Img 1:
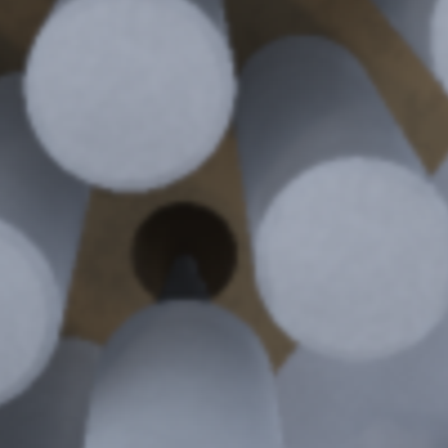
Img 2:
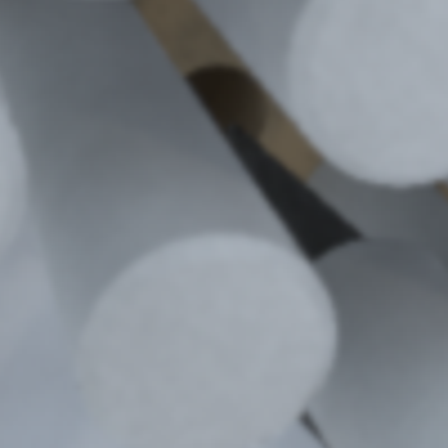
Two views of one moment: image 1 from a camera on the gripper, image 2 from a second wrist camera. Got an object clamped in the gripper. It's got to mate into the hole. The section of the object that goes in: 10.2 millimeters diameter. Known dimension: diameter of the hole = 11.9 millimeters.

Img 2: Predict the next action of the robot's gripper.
It's lined up and straight, so guide it straight in.
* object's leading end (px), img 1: (184, 263)
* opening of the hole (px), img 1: (184, 254)
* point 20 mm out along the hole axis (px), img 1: (184, 298)
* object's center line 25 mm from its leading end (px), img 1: (184, 322)
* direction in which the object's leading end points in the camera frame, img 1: [0.00, -0.13, 0.99]
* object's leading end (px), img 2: (234, 132)
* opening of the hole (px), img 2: (217, 114)
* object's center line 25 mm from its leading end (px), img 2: (296, 220)
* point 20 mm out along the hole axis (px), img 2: (261, 177)
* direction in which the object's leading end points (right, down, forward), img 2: [-0.42, -0.39, 0.82]
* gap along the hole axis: 6.4 mm
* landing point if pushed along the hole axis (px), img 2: (220, 113)
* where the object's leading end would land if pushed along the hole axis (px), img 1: (184, 250)

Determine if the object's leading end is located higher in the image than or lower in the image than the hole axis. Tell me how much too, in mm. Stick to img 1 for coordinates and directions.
higher, 0.4 mm

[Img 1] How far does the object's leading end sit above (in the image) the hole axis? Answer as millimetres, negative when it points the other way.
0.4
